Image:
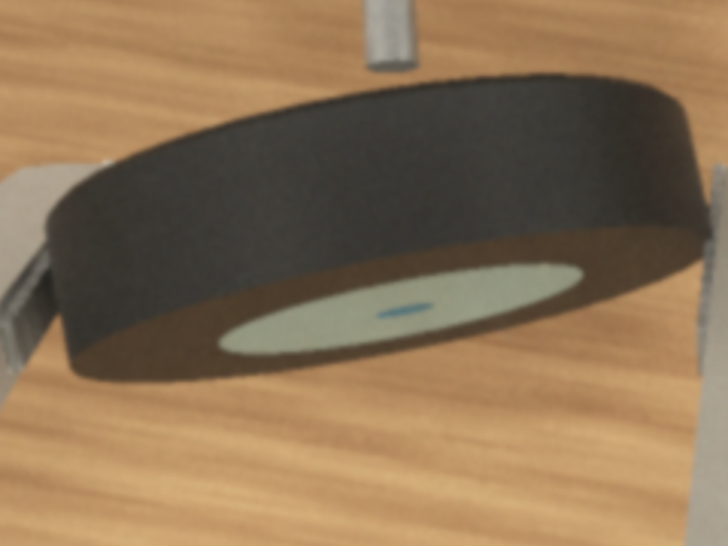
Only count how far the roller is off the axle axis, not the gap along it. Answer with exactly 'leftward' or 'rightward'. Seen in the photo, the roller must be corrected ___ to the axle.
rightward

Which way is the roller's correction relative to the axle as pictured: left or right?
Right

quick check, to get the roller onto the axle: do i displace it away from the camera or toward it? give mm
toward the camera, 2.2 mm

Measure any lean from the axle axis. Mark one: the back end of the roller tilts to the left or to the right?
right

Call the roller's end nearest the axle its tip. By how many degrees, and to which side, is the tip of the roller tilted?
7° to the left
